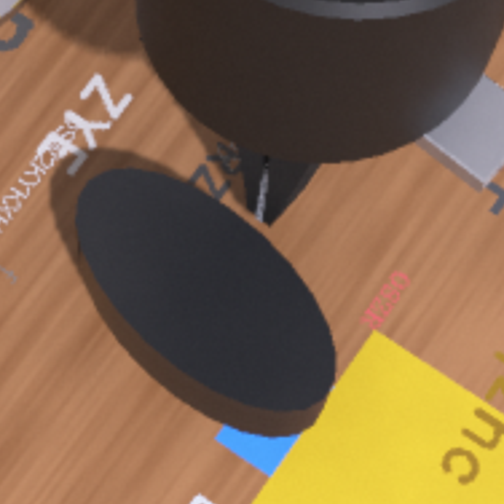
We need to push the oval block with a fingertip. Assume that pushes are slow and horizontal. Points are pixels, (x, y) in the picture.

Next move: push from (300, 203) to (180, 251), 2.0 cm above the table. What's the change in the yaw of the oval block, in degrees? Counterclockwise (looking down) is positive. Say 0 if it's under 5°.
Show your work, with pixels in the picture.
In the picture, it goes mostly left.
The center of mass is at (202, 304). Projected to the push's height, it's at (203, 295).
The push's line passes above the center of mass.
Pushing left, above the center of mass, turns it counterclockwise.
Answer: 26
